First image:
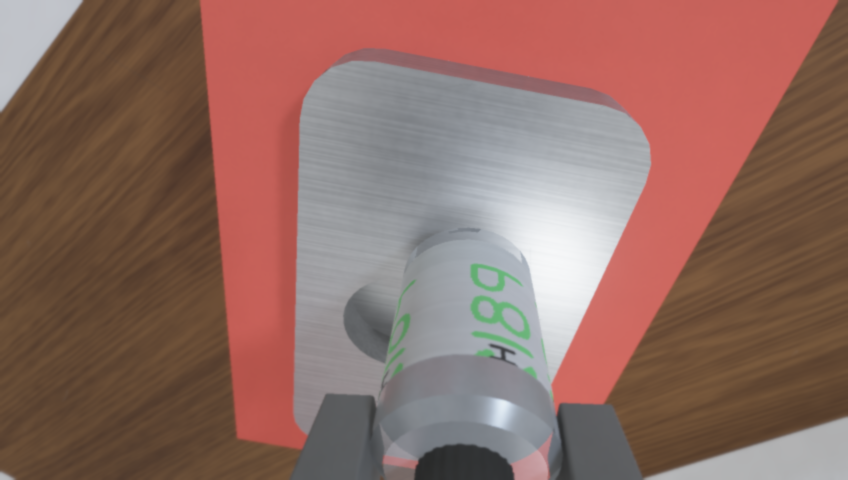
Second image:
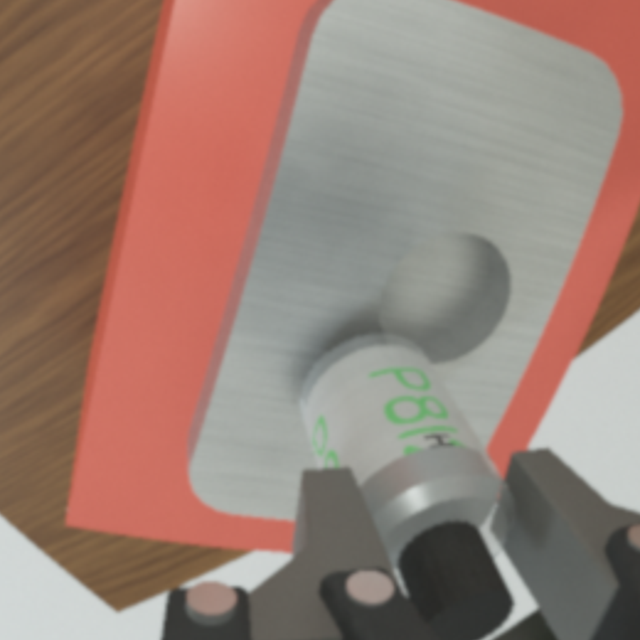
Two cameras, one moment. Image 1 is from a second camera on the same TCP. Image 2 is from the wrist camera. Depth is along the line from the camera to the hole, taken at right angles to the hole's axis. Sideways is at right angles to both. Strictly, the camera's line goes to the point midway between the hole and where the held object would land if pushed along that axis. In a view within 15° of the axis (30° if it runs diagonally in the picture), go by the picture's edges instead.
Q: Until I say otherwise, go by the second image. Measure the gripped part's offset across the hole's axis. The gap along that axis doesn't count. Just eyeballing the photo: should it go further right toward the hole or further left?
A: It should go further right.
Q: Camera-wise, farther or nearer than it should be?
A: Farther
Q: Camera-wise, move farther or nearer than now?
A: Nearer
